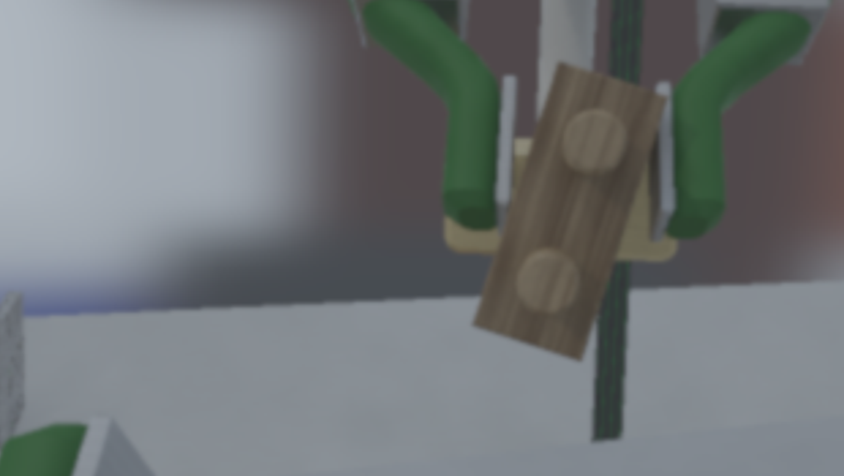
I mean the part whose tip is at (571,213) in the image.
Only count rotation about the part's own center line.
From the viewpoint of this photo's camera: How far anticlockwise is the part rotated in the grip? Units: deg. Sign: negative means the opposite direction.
-16
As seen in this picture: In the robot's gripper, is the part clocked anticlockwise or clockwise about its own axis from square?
clockwise
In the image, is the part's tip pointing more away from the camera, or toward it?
toward
